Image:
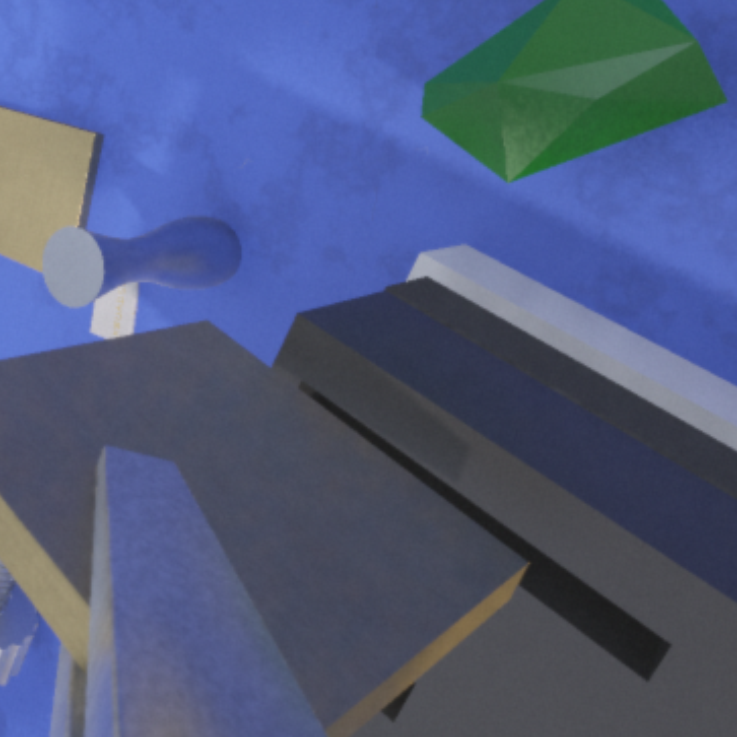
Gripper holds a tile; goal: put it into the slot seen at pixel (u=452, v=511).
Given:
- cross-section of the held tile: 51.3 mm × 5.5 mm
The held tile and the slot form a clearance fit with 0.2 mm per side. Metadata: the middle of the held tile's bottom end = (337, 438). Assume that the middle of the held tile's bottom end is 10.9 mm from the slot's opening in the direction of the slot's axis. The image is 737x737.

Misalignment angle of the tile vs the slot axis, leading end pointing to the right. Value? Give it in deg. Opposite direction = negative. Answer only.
7

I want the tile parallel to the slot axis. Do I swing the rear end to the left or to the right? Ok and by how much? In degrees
7 degrees right

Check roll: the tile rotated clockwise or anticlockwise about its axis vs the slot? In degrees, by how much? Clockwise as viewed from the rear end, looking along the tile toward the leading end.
1 degree anticlockwise

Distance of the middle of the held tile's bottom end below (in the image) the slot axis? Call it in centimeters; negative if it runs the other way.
-0.99

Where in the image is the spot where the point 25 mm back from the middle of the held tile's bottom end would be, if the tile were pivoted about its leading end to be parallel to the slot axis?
(252, 485)

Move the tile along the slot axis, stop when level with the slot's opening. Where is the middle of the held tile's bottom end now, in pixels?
(366, 422)
